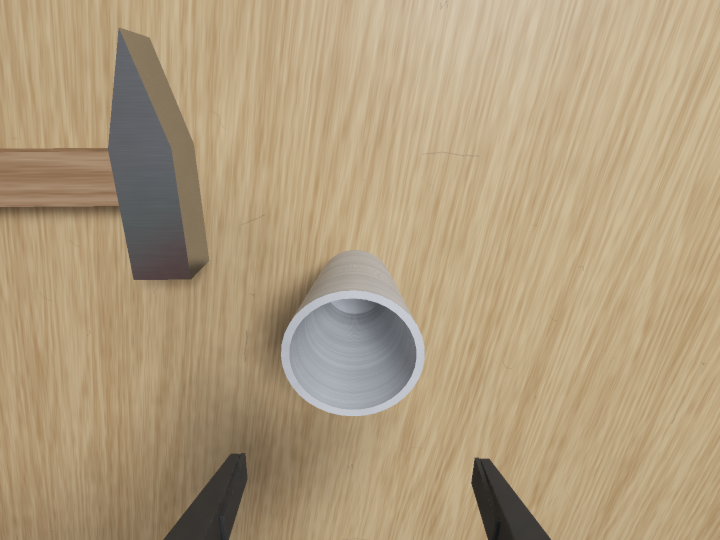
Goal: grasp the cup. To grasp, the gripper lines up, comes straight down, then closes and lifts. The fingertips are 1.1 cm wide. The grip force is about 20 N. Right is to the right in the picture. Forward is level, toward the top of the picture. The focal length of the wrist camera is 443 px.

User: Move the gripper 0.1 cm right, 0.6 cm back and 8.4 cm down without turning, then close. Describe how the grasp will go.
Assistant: It's held firmly, and lifts cleanly.

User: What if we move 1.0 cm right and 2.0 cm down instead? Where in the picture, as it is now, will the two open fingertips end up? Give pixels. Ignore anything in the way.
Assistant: (286, 424) and (486, 428)

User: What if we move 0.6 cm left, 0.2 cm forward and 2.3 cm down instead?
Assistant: (244, 415) and (441, 419)

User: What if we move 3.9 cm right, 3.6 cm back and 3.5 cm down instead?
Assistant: (365, 469) and (537, 473)

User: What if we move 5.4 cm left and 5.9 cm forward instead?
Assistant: (37, 301) and (299, 307)
